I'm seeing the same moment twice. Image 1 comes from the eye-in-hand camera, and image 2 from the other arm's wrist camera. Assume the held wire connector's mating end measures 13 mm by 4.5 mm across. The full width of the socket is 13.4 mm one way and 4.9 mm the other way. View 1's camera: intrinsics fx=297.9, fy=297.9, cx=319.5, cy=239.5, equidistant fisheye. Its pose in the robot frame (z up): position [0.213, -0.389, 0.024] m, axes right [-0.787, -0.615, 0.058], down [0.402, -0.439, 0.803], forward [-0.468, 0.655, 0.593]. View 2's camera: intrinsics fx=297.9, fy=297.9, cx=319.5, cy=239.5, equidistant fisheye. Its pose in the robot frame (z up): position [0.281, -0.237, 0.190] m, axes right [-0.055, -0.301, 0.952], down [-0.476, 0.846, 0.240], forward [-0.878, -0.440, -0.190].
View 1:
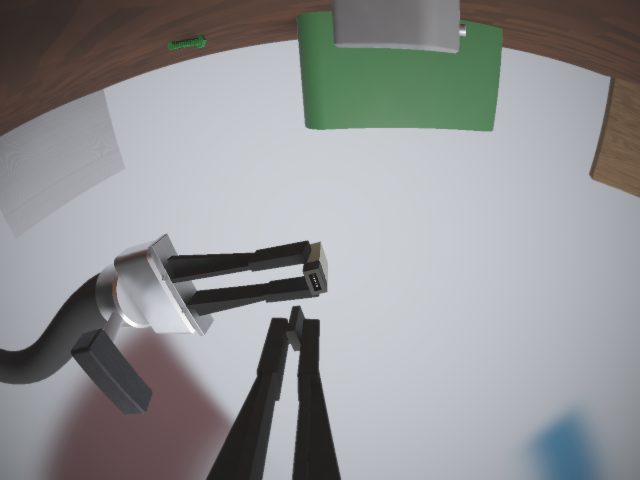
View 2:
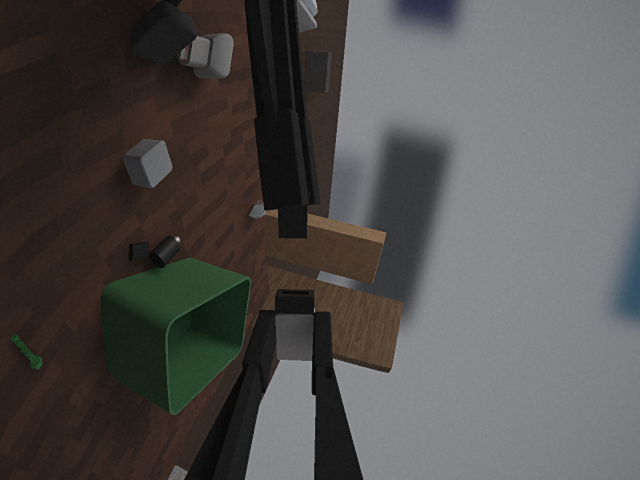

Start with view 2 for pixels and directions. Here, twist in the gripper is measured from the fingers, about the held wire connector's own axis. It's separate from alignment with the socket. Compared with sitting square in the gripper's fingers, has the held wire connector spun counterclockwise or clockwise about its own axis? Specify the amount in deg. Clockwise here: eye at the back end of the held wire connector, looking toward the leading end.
Counterclockwise, 17 degrees
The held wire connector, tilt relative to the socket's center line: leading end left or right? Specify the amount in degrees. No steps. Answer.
0 degrees
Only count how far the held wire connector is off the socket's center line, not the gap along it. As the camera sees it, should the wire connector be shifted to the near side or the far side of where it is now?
the far side
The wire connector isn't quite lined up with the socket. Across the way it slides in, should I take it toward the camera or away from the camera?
away
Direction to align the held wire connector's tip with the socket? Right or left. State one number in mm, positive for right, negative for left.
1
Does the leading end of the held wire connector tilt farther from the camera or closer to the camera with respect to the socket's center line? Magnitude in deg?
Farther, 3 degrees
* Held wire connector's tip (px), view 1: [299, 314]
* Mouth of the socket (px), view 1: [315, 282]
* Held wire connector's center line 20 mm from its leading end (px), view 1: [294, 339]
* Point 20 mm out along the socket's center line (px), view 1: [313, 301]
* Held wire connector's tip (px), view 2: [293, 237]
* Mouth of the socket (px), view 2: [295, 292]
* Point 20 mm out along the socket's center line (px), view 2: [295, 254]
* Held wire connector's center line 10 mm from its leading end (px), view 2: [293, 215]
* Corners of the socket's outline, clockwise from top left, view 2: [282, 290], [308, 291], [308, 294], [281, 294]
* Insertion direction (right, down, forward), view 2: [-0.02, 0.98, 0.17]
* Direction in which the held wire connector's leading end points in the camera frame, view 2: [-0.02, 0.97, 0.22]
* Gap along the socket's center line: 30 mm
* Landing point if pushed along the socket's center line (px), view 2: [293, 297]
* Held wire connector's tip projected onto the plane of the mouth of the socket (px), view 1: [303, 284]
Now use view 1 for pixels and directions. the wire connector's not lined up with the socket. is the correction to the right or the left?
to the right
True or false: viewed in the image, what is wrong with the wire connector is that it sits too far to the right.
False
